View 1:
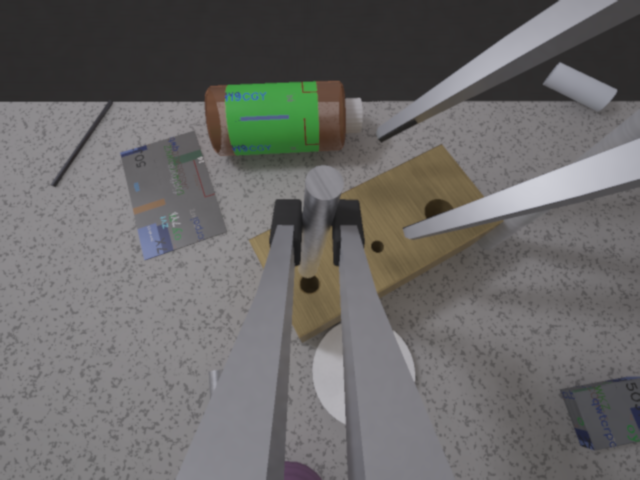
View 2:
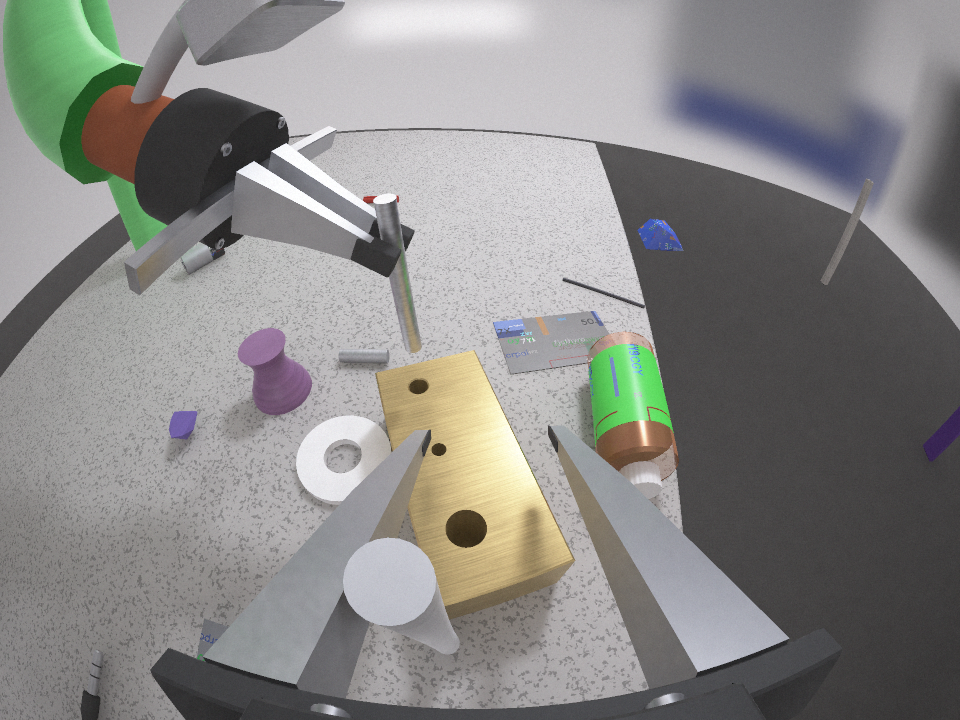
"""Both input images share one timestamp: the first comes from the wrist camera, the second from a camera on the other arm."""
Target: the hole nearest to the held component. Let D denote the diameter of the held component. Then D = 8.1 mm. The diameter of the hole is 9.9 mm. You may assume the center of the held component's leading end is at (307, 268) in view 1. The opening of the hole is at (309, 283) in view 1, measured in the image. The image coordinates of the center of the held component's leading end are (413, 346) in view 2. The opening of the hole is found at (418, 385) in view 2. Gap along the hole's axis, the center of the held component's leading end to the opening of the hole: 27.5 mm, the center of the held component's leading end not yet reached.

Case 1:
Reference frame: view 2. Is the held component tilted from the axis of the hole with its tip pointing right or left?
right
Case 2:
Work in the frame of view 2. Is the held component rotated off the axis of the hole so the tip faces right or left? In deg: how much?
3° right
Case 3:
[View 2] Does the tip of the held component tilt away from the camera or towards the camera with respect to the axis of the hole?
away
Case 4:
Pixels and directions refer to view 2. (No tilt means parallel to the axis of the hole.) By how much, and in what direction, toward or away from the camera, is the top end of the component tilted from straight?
3° toward the camera
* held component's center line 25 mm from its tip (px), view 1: (311, 251)
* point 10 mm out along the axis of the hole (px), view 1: (309, 278)
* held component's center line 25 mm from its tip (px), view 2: (405, 306)
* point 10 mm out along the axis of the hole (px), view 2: (416, 372)
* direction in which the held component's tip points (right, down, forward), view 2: [0.02, 0.66, 0.75]
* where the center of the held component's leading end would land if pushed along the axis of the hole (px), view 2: (419, 385)
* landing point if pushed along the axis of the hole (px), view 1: (308, 283)
